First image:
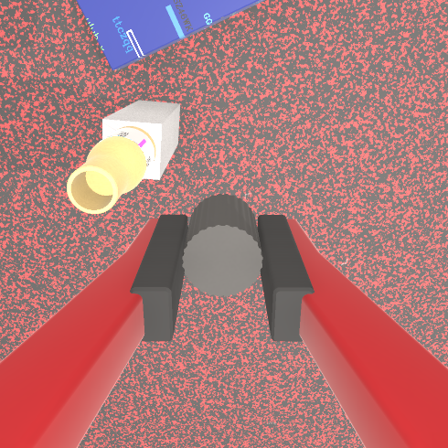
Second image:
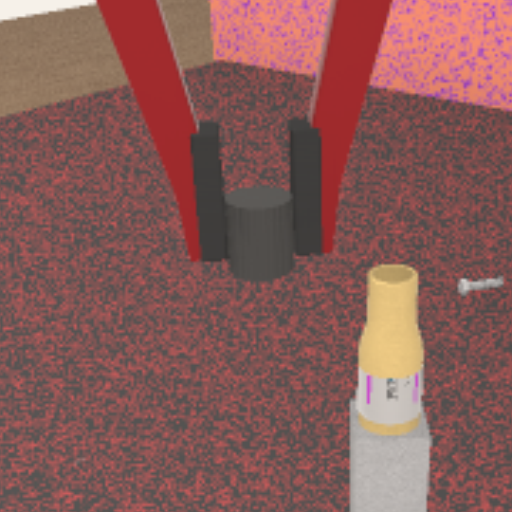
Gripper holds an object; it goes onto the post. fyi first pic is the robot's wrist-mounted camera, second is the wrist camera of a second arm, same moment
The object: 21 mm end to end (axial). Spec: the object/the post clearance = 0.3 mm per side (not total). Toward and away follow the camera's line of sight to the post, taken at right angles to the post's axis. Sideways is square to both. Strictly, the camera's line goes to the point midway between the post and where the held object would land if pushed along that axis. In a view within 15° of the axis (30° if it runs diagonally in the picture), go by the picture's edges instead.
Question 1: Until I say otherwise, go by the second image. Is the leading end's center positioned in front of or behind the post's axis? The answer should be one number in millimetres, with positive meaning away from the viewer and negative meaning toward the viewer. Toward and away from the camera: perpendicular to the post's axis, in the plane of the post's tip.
5.6
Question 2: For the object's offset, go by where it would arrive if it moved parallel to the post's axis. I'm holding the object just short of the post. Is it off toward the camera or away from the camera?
It's off away from the camera.
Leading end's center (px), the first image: x=222, y=224
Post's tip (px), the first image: x=92, y=190
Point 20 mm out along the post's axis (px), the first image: x=63, y=219
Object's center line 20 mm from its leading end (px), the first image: x=222, y=259
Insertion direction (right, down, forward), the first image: [-0.01, -0.29, 0.96]
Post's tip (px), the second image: x=393, y=273
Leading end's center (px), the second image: x=261, y=267
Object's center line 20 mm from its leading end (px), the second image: x=258, y=200
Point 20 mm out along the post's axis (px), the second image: x=395, y=205
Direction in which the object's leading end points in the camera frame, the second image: [0.02, 0.84, 0.55]
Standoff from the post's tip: 0.2 mm
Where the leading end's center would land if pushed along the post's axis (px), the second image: x=261, y=268
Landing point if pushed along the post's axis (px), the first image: x=222, y=224
